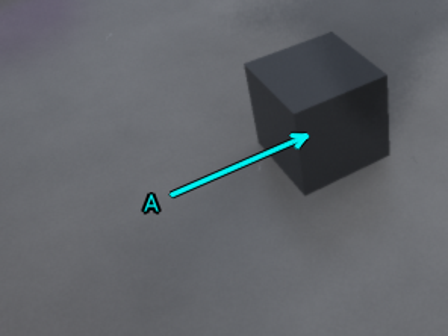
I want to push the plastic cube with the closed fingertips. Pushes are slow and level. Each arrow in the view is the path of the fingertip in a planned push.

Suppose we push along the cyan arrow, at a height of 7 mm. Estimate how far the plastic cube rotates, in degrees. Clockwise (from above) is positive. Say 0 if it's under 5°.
0
